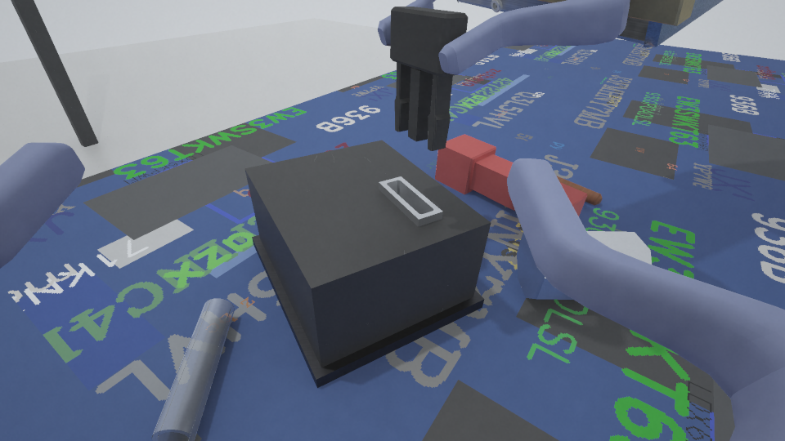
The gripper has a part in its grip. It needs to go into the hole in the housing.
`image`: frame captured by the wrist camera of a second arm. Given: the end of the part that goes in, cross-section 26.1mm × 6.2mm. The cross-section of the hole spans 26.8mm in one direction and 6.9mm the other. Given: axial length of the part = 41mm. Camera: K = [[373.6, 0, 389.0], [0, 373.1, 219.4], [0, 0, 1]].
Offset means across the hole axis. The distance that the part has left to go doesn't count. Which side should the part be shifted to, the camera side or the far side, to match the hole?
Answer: The far side, 3.9 mm.

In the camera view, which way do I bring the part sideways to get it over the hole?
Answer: To the left

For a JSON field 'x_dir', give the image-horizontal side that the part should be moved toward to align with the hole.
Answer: left

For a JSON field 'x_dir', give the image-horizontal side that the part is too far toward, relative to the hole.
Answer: right

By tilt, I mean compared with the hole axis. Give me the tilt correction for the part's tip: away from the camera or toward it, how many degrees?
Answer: Away from the camera, 2.5°

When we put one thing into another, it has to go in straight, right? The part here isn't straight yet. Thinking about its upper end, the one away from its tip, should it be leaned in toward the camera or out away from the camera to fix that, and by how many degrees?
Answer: In toward the camera, 2.5 degrees.
